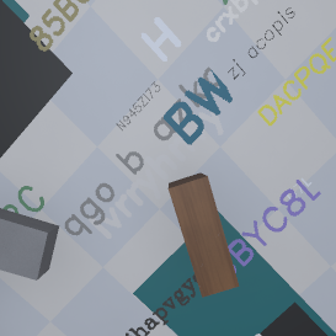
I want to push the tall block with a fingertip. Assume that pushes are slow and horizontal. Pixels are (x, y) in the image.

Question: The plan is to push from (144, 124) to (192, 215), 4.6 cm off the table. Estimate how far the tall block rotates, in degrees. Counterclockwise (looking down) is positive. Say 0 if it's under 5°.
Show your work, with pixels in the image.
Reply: In the image, it goes mostly down.
The center of mass is at (201, 230). Projected to the push's height, it's at (202, 234).
The push's line passes through the center of mass.
Pushing down, through the center of mass, slides it with almost no turn.
Answer: 0
